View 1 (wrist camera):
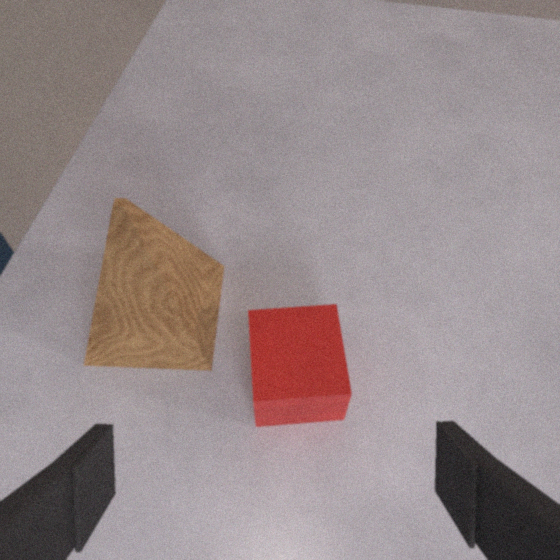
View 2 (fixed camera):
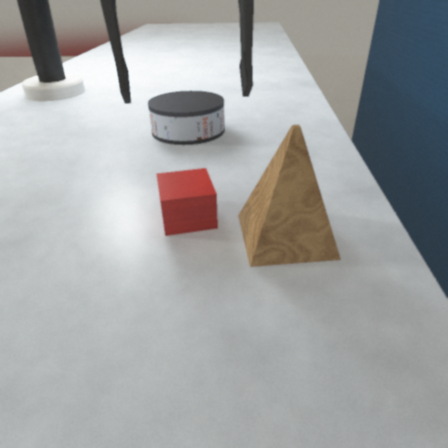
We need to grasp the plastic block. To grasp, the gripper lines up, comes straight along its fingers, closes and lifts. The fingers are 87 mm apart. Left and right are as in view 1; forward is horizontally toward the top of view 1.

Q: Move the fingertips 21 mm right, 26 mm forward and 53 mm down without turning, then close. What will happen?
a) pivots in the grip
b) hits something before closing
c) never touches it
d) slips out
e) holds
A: c
